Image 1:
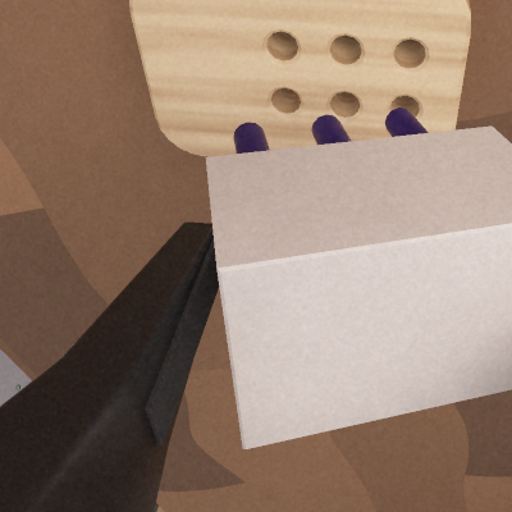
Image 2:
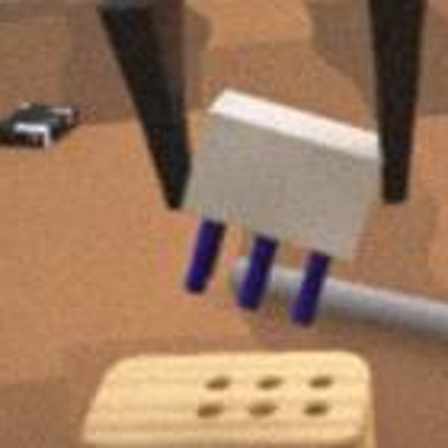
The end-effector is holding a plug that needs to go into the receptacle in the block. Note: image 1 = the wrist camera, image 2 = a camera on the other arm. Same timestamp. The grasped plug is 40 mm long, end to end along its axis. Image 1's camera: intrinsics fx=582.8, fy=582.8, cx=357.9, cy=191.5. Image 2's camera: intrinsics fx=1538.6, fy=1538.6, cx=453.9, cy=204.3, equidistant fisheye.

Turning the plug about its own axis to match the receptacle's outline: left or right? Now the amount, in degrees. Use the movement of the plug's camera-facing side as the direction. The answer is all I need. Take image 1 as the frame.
0 degrees
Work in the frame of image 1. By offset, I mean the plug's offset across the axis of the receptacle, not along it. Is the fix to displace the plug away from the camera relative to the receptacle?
No
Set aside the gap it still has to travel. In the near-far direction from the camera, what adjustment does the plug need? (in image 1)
Move it nearer the camera.
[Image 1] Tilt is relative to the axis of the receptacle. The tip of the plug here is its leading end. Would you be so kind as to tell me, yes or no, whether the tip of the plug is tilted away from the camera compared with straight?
Yes
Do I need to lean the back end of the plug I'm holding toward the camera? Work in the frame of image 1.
No.
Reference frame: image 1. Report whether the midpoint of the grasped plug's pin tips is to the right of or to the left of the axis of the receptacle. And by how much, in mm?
0 mm
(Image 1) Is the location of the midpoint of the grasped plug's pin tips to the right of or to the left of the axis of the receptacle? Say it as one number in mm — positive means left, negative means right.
0
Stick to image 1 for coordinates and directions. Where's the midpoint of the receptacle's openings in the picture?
[345, 80]
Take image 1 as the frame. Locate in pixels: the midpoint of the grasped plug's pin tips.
[327, 162]
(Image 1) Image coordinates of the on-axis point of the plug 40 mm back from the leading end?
[409, 334]
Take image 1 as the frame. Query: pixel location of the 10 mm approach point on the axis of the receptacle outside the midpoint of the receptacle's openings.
[339, 108]
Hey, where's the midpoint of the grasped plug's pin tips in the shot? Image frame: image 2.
[251, 298]
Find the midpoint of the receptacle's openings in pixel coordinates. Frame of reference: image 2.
[265, 395]
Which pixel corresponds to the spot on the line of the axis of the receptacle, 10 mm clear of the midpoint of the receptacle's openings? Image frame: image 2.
[260, 356]
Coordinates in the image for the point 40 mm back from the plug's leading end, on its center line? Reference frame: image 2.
[300, 125]
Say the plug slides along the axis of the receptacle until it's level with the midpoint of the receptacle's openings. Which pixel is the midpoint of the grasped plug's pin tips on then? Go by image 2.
[262, 397]
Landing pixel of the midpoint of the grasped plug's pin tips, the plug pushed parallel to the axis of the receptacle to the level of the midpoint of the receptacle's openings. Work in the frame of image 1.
[342, 84]
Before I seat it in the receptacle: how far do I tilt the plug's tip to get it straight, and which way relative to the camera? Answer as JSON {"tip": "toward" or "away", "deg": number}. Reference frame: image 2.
{"tip": "away", "deg": 7}
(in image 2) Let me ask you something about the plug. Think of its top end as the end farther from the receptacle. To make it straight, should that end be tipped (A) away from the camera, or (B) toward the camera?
B
